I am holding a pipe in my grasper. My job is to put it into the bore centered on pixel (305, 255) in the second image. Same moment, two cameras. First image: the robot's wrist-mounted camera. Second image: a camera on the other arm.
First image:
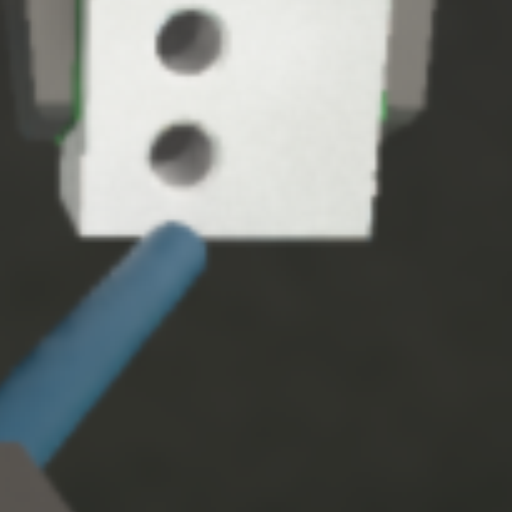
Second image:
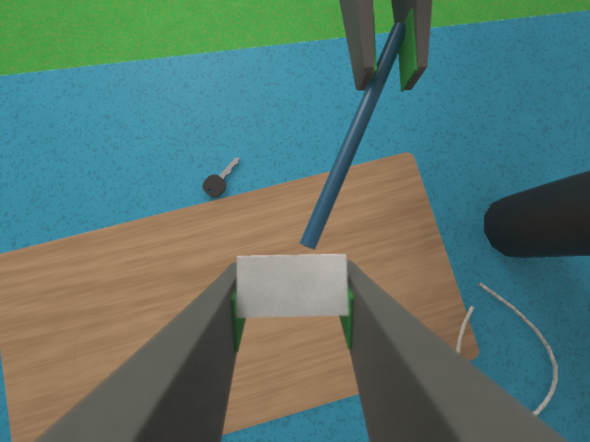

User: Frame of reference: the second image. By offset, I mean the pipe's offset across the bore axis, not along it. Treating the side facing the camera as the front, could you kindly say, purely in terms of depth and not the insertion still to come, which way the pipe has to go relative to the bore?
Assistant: Toward the front

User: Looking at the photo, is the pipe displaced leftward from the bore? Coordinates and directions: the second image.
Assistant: No

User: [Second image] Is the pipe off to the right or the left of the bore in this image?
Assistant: The right

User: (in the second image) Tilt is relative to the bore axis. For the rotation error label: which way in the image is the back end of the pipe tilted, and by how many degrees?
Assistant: Right, 24°

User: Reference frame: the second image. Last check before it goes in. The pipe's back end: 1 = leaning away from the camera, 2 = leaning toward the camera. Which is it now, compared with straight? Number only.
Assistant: 1

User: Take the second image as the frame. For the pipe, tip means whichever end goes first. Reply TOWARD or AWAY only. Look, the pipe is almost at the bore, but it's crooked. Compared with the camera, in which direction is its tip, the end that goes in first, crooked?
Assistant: TOWARD
